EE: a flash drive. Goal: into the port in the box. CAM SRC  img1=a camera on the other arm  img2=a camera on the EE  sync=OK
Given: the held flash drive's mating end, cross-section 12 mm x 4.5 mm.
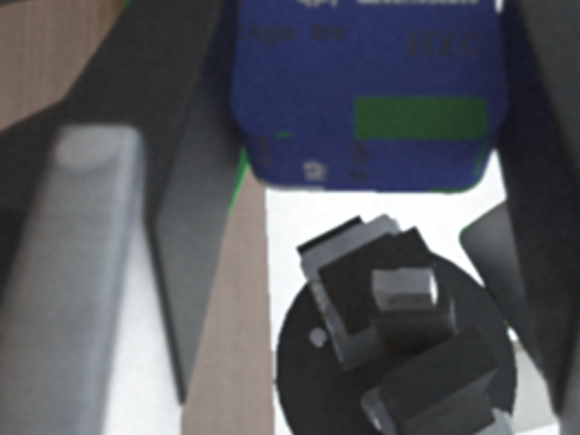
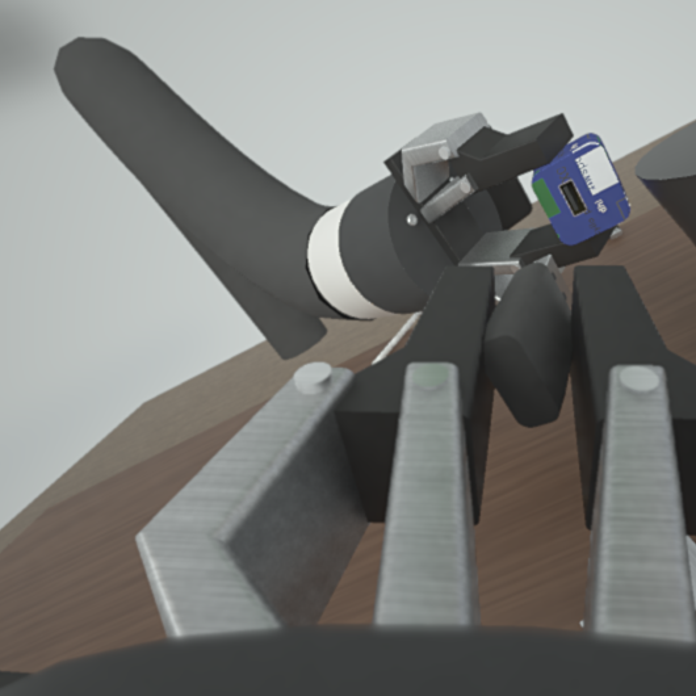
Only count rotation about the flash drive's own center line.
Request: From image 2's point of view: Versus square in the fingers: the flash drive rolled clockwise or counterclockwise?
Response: counterclockwise
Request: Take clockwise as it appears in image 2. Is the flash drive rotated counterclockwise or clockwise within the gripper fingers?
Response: counterclockwise
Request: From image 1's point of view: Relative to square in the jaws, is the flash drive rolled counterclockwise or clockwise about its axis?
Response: clockwise
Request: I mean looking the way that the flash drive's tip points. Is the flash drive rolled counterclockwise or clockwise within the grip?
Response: counterclockwise
